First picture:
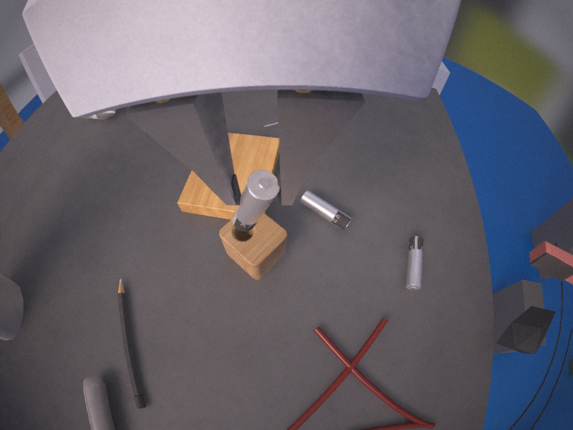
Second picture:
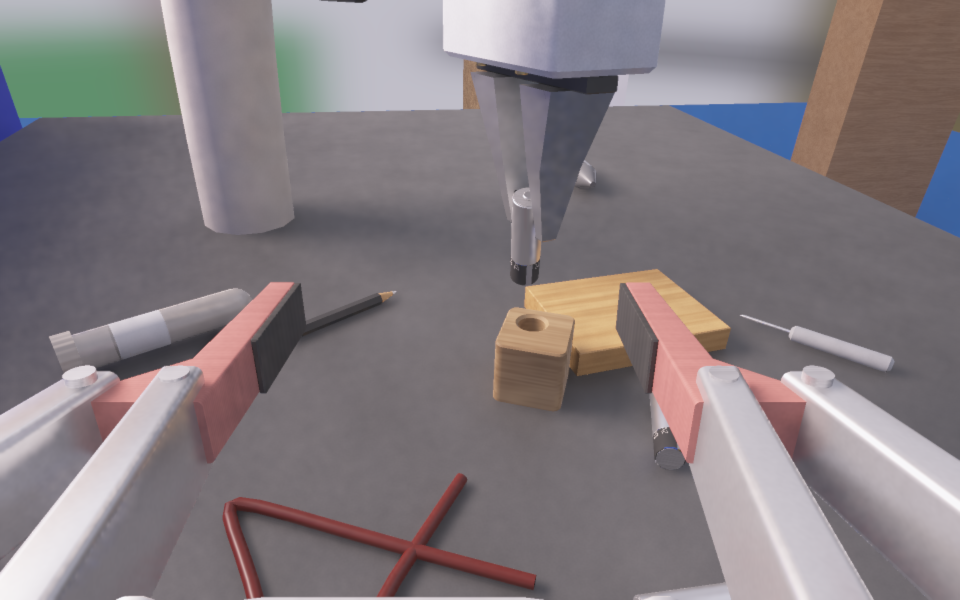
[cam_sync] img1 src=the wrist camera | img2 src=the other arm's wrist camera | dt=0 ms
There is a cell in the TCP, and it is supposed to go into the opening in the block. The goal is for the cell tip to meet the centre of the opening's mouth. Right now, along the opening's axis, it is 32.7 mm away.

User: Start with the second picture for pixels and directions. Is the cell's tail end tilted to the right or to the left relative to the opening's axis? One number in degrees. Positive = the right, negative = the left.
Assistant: 0
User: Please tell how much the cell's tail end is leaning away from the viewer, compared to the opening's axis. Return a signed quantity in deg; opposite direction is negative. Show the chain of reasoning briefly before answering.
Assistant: If it were straight, the cell would be seen about 63° from end-on
It's seen about 44° from end-on
Its tail end leans 63 - 44 = 19° toward the viewer, so its lower end points away from the viewer
Answer: -19
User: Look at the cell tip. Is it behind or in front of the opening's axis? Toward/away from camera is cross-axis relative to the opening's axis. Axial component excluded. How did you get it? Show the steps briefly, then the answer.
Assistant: The second picture: lower end at (524, 275), opening at (532, 322)
The first picture: lower end at (244, 220), opening at (243, 230)
Let g be the gap along the axis, d the offset away from the second picture's camera, and s the offset to the right in the second picture
s ≈ -5.9 mm
In the second picture it looks 23.2 mm out along the axis: 0.85 g + 0.53 d + 0.01 s = 23.2
In the first picture it looks 1.6 mm across the axis (right is positive): -0.68 d + 0.74 s = 1.6
Solving: g = 32.8 mm, d = -8.8 mm
Answer: in front
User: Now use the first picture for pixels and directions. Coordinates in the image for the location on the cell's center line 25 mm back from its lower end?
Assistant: (252, 205)
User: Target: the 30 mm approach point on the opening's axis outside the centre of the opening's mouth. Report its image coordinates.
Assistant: (239, 209)
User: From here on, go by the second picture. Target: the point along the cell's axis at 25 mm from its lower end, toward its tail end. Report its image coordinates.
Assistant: (526, 239)
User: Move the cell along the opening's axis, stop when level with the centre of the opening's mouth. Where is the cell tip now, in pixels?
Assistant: (520, 330)
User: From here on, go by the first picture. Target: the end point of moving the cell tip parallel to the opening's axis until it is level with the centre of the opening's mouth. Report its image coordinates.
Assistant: (248, 243)
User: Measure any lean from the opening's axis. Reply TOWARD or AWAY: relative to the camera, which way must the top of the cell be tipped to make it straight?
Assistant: AWAY
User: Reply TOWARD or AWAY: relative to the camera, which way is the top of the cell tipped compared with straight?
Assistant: TOWARD
